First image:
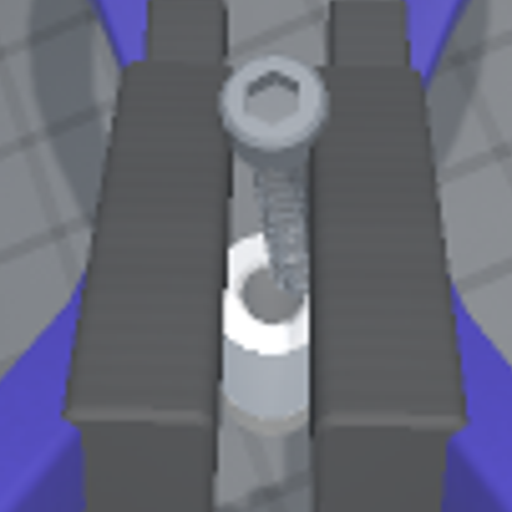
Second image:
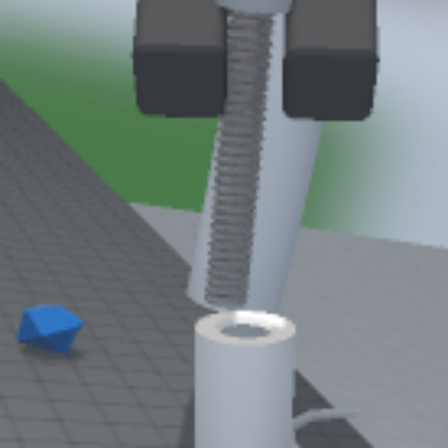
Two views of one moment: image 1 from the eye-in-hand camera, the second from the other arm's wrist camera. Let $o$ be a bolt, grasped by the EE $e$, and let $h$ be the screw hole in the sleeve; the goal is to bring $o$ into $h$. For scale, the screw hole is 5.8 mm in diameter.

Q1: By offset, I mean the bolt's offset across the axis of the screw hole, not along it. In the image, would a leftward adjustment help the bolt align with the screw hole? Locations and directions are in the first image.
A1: Yes
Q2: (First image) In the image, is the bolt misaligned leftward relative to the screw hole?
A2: No
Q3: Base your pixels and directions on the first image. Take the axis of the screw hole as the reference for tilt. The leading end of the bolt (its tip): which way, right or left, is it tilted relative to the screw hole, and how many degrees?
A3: Right, 4.2°
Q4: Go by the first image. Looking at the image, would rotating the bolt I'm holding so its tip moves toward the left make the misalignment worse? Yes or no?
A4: No
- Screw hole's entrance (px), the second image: [245, 327]
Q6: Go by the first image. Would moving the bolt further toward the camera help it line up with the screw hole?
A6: Yes
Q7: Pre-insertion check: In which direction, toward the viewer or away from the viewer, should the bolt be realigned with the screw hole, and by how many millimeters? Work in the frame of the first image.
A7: Toward the viewer, 0.8 mm
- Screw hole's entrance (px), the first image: [272, 291]
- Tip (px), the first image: [298, 272]
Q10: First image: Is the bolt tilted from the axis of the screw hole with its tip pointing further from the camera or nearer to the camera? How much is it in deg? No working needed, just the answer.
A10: Nearer, 1.4°
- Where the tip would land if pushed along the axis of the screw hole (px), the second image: [225, 329]
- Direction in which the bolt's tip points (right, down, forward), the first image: [0.07, 0.46, 0.89]
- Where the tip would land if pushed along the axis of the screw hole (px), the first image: [298, 284]
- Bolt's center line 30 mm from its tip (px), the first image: [276, 124]
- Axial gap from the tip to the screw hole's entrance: 3.2 mm
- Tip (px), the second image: [225, 301]
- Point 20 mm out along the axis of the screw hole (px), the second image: [250, 144]
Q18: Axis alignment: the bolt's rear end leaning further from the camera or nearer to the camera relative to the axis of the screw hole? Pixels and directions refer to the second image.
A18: Nearer
